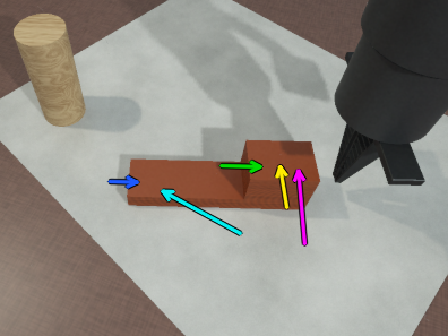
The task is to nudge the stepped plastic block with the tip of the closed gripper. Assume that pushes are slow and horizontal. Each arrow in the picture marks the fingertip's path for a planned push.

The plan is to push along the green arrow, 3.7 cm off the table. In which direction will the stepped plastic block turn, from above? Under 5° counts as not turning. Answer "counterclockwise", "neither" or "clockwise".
neither
